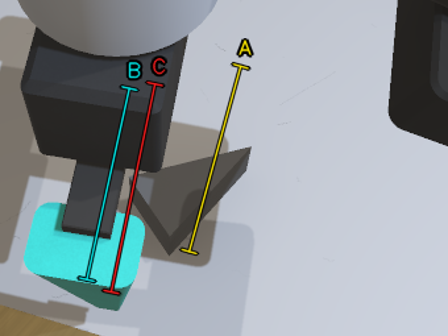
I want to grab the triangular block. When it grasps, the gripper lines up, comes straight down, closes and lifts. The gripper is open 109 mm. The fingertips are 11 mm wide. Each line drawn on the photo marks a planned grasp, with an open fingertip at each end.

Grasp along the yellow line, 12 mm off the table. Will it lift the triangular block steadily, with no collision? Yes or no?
Yes
